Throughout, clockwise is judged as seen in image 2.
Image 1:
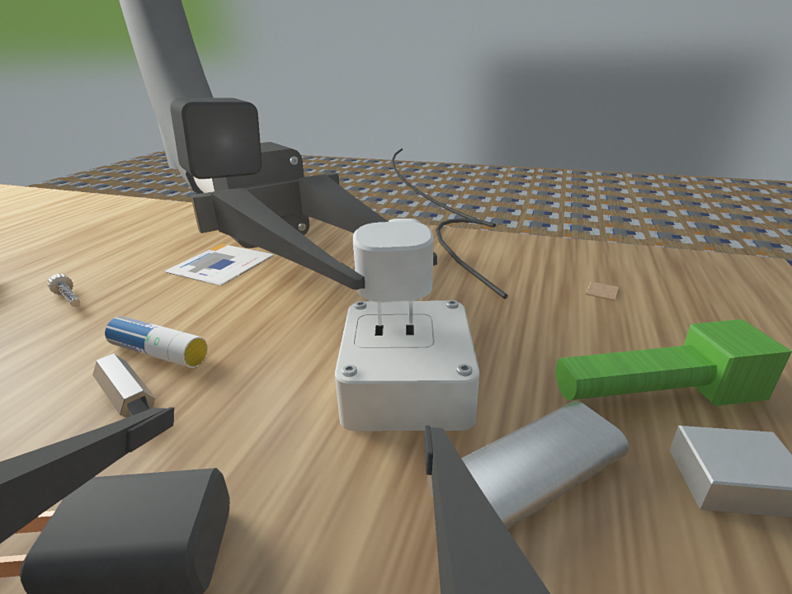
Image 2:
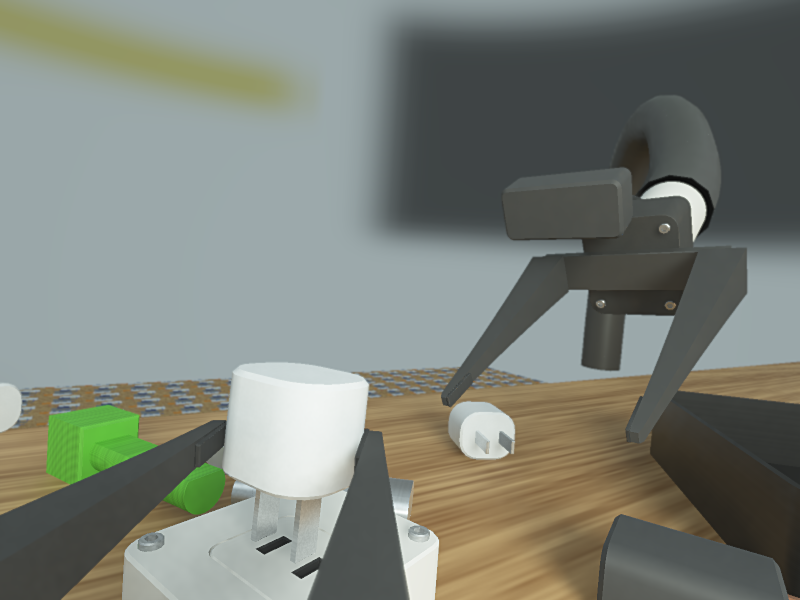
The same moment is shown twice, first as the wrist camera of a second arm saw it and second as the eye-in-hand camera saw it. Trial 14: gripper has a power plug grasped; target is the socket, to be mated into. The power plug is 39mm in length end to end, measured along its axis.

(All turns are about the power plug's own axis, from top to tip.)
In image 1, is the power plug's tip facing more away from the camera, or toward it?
Away

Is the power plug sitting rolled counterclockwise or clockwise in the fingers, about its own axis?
Clockwise
